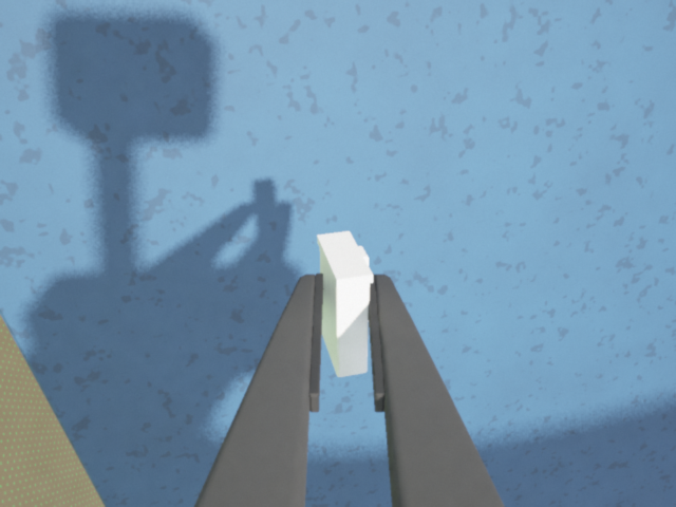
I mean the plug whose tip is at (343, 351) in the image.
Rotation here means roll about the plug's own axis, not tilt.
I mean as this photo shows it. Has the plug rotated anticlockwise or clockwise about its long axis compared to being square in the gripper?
Anticlockwise
